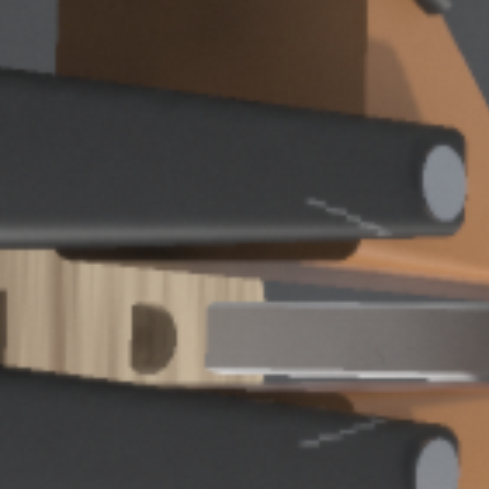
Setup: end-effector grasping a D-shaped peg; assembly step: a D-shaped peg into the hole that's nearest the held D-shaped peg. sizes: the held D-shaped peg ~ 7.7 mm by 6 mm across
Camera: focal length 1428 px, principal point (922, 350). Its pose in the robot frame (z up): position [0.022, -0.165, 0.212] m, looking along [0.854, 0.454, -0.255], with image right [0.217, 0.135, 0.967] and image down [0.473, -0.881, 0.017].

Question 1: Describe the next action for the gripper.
It's lined up and straight, so guide it straight in.
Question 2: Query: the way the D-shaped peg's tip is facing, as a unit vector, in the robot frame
[0.00, 0.00, -1.00]
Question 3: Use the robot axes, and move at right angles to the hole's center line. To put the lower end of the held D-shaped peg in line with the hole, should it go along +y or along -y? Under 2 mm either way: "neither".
neither
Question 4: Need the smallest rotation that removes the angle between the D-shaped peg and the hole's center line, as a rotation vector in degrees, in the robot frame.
[0, 0, 0]
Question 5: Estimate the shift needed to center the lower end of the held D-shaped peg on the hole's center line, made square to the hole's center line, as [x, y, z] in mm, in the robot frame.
[0.0, -0.2, 0.0]
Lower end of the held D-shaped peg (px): (221, 337)
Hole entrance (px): (148, 337)
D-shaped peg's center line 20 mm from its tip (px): (384, 340)
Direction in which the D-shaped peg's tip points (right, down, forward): [-0.97, -0.02, 0.26]
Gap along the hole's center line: 9 mm
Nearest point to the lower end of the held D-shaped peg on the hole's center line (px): (220, 339)
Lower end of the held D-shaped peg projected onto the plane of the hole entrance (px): (149, 336)
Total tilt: 0 deg
